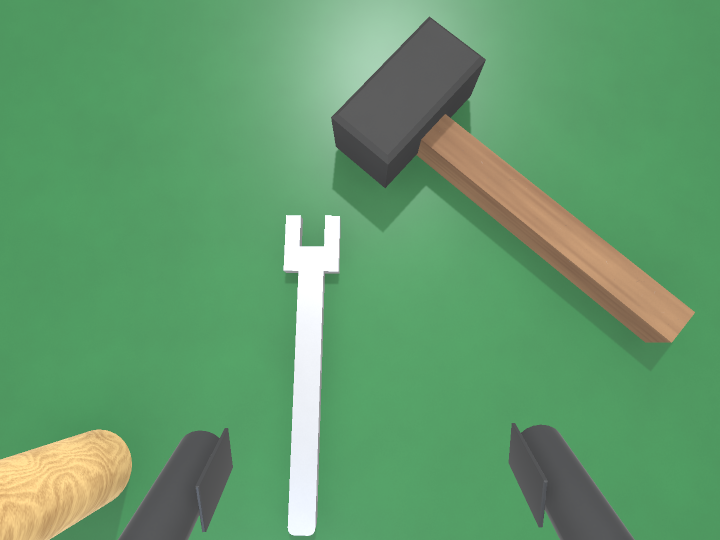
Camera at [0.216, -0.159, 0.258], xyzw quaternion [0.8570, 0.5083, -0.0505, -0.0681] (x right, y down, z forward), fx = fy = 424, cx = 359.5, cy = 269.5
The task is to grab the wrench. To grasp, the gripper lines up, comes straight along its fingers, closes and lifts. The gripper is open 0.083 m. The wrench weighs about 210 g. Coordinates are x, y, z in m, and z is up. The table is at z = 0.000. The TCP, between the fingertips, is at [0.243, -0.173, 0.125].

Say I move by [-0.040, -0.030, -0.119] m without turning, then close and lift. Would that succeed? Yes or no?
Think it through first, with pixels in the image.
Open fingertips: [220, 360] and [361, 357]
Their height above the table: 0.006 m
Way in: clear.
The fingers overlap it by 0.006 m from their tips.
Width at the pads: 0.015 m
Once gripped, the pads press on it head-on.
Weight: about 210 g
Center of mass: [309, 350]
The pads can hold that.
Answer: Yes
